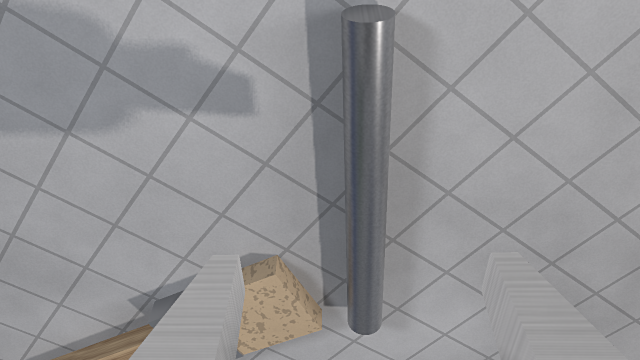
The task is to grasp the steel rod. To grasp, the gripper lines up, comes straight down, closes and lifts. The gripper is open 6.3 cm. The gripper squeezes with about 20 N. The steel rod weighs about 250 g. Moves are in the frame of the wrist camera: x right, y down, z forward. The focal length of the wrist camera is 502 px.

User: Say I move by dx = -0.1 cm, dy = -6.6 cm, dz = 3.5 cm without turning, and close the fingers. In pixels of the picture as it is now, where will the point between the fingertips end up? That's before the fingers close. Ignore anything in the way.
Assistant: (349, 50)

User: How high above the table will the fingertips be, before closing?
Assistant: 0.5 cm

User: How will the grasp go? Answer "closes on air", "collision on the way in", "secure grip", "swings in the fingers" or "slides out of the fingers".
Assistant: secure grip

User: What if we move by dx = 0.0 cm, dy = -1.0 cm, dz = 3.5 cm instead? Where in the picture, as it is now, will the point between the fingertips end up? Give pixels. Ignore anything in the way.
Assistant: (354, 221)

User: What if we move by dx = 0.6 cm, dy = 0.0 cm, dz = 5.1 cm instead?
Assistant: (366, 245)

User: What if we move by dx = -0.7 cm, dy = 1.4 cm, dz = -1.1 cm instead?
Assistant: (338, 338)

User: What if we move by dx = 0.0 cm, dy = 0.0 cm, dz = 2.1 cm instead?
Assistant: (357, 258)
